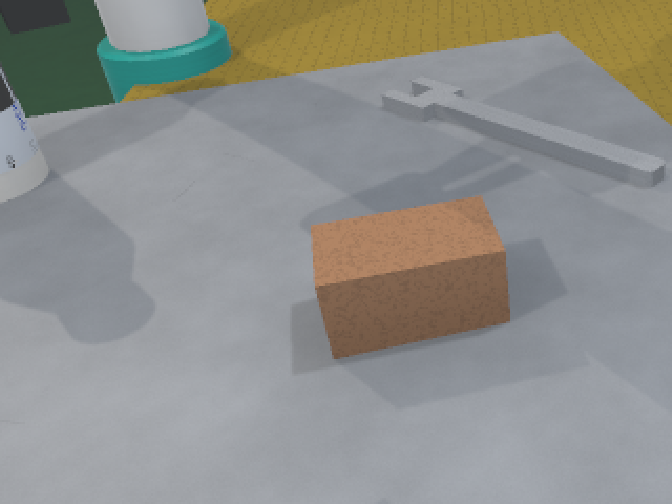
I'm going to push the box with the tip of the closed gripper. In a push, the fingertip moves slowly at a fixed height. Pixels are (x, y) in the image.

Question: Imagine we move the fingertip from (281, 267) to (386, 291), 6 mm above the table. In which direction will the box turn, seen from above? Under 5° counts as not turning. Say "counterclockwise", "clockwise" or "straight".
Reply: counterclockwise
